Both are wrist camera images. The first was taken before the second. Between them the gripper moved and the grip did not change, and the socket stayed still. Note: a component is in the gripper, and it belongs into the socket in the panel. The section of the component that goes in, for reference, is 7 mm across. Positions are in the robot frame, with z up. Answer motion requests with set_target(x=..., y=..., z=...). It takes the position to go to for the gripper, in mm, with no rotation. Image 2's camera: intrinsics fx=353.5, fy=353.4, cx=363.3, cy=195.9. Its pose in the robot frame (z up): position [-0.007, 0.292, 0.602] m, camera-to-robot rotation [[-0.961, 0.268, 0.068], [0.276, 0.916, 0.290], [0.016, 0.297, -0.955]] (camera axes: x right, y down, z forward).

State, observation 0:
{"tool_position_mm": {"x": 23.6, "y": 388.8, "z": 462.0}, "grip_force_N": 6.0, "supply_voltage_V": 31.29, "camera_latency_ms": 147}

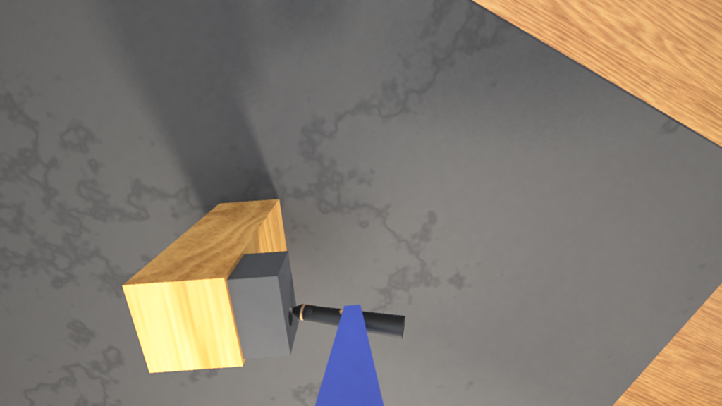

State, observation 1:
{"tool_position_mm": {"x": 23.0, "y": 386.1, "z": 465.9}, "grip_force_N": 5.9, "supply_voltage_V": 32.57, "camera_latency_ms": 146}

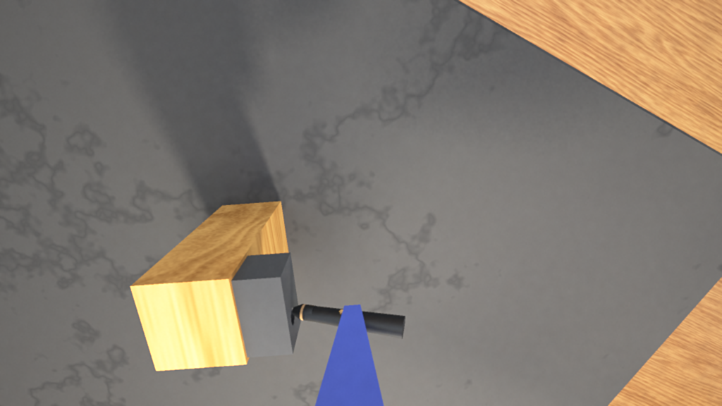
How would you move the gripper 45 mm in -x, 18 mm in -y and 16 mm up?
set_target(x=-22.0, y=368.1, z=481.9)
